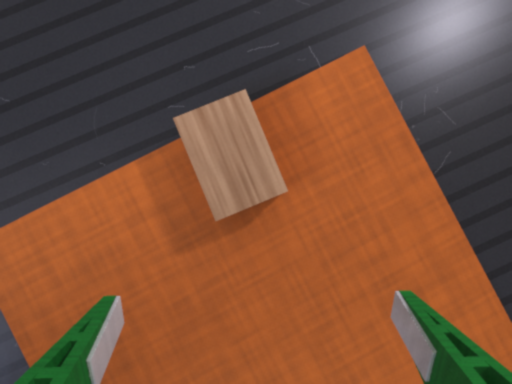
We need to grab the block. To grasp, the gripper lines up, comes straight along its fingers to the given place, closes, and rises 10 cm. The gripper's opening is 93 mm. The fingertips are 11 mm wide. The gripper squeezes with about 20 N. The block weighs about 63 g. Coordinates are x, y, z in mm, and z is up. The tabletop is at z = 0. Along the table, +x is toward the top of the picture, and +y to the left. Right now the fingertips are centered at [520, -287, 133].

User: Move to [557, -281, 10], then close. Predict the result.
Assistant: It slips out as the fingers close.
